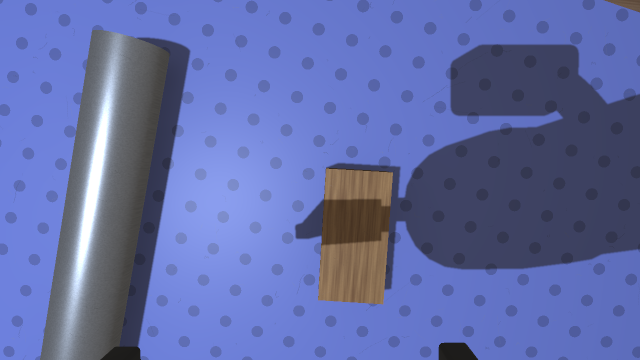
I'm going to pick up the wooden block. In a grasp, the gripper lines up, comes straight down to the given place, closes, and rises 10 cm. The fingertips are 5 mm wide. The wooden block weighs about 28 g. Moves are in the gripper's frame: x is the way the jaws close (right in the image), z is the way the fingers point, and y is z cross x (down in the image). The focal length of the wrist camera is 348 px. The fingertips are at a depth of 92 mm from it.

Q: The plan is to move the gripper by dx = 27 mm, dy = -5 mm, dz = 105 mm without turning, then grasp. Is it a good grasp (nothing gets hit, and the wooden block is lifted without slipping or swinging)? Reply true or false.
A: true

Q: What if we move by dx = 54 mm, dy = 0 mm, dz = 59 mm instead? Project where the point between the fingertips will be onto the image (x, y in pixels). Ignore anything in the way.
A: [427, 277]

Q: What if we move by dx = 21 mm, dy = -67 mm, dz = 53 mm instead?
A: [349, 120]

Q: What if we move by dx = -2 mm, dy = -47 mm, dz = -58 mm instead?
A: [185, 215]

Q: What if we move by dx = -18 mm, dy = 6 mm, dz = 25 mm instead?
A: [243, 334]

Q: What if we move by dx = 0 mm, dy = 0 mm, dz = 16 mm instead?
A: [294, 328]

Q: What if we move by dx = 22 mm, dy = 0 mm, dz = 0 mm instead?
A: [372, 356]

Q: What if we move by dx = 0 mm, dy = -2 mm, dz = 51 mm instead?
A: [301, 280]

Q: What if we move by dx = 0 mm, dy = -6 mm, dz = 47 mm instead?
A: [300, 275]
